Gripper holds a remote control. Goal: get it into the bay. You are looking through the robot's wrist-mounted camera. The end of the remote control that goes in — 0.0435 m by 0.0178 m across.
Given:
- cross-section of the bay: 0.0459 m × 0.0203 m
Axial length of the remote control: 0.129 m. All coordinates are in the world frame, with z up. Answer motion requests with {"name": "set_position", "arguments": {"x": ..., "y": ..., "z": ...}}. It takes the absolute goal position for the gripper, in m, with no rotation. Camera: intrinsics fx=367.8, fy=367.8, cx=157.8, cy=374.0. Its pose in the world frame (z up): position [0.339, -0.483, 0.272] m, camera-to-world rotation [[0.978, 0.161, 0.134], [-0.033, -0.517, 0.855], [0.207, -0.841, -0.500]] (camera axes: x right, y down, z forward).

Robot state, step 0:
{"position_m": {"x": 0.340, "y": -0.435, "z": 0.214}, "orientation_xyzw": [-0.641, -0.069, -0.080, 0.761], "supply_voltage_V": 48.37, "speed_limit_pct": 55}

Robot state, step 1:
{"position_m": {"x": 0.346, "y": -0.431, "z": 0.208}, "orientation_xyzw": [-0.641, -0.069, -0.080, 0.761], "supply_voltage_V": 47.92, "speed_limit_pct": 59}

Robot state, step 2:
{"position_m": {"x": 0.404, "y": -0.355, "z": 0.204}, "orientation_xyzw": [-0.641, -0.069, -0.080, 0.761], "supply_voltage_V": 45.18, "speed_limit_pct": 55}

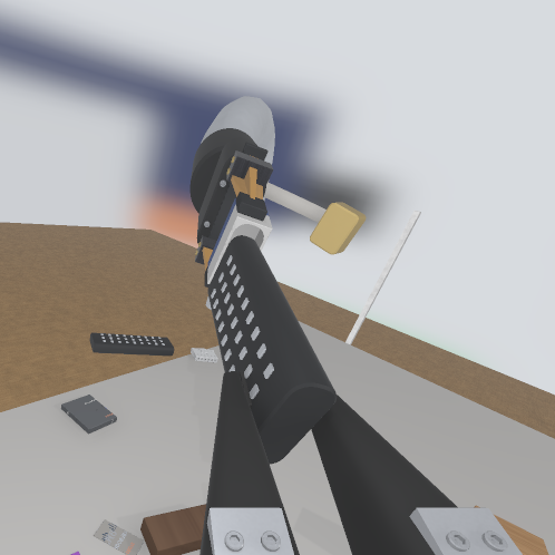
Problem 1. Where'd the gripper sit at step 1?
{"x": 0.346, "y": -0.431, "z": 0.208}
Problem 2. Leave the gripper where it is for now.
{"name": "set_position", "arguments": {"x": 0.404, "y": -0.355, "z": 0.204}}
